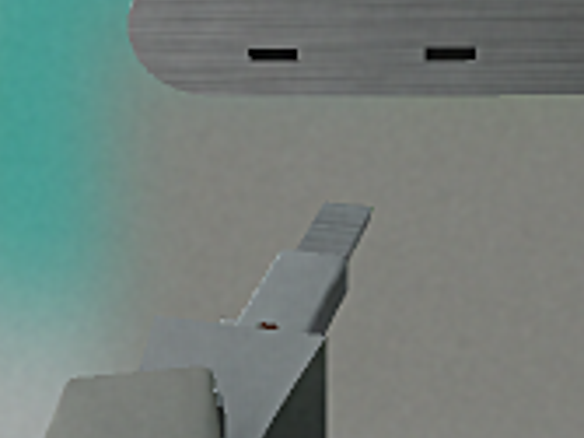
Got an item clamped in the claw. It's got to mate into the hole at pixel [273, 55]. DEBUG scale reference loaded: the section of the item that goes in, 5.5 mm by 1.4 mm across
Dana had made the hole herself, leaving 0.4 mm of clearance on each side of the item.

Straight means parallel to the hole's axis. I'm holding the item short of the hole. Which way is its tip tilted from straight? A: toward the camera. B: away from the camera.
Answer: B
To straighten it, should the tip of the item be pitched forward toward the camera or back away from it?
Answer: The tip should be pitched forward toward the camera.
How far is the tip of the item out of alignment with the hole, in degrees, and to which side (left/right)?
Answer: 11 degrees, right
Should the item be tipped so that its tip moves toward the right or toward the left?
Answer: Its tip should move toward the left.
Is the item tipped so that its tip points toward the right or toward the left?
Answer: Its tip points toward the right.
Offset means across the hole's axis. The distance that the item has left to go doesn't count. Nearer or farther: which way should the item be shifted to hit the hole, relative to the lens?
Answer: Farther
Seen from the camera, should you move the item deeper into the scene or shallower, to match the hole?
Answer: Deeper
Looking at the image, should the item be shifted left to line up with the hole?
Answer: Yes
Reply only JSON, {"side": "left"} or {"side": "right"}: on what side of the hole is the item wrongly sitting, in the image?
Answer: {"side": "right"}
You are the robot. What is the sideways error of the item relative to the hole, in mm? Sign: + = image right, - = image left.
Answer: +11.5 mm
